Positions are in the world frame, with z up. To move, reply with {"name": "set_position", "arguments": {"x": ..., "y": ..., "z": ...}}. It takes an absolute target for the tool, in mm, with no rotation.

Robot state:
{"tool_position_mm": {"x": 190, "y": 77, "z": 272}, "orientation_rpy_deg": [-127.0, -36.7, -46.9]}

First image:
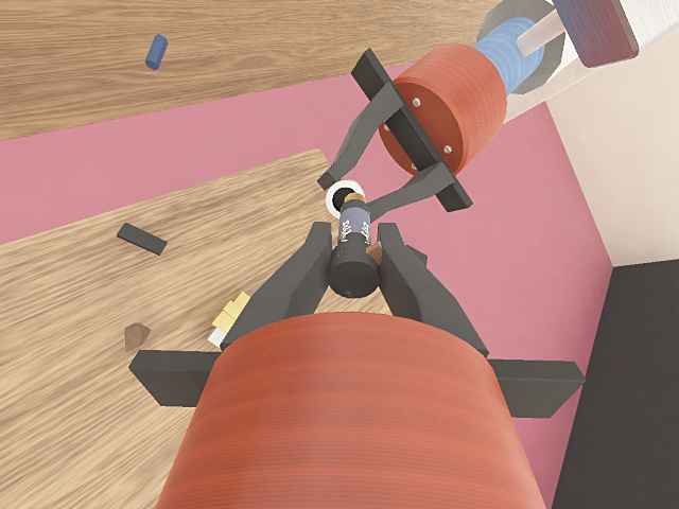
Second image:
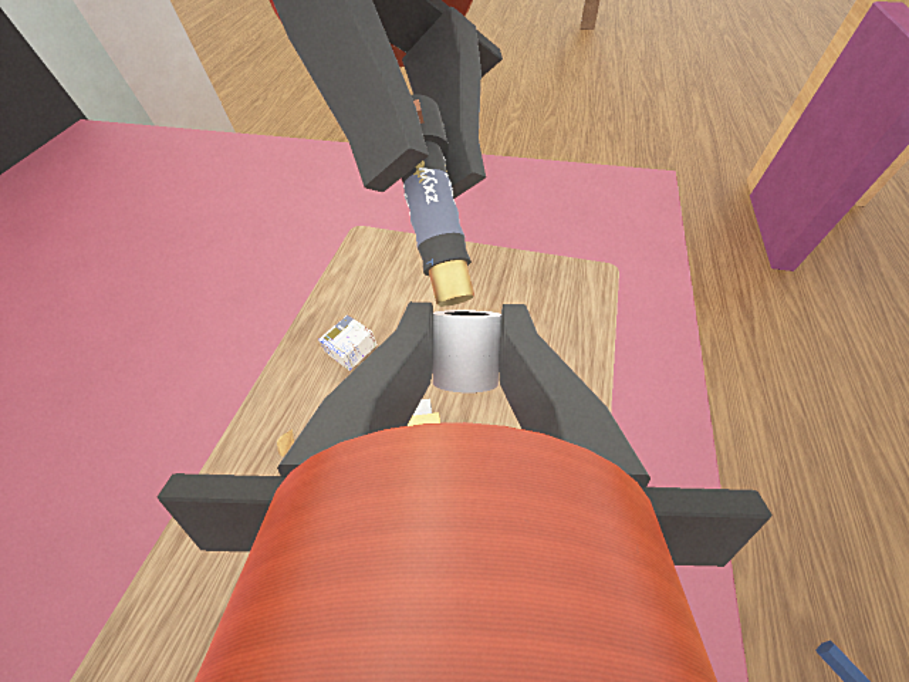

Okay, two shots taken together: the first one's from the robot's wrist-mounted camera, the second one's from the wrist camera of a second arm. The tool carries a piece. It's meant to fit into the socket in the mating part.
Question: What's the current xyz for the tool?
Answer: {"x": 190, "y": 77, "z": 272}

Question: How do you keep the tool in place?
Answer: {"name": "set_position", "arguments": {"x": 190, "y": 77, "z": 272}}
